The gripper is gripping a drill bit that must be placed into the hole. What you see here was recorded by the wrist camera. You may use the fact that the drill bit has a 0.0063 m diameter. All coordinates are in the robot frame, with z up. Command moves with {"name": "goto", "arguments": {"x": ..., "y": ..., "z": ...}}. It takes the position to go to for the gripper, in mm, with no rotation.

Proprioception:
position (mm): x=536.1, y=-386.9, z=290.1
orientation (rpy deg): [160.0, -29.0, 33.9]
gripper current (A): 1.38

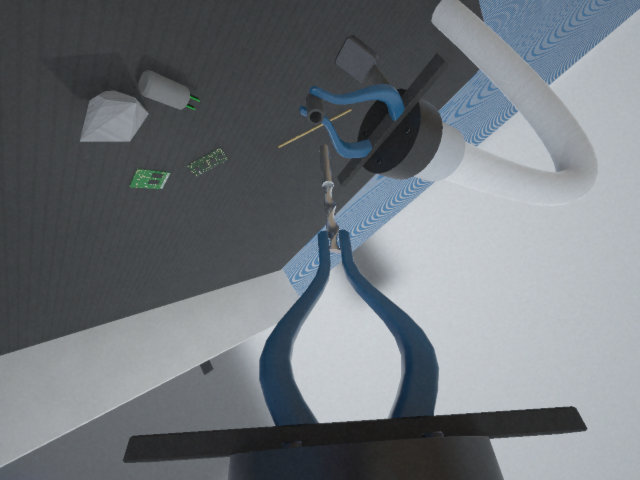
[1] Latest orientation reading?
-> [160.0, -29.0, 33.9]

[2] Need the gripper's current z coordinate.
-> 290.1 mm

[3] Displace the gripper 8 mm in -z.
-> {"name": "goto", "arguments": {"x": 536.1, "y": -386.9, "z": 282.1}}
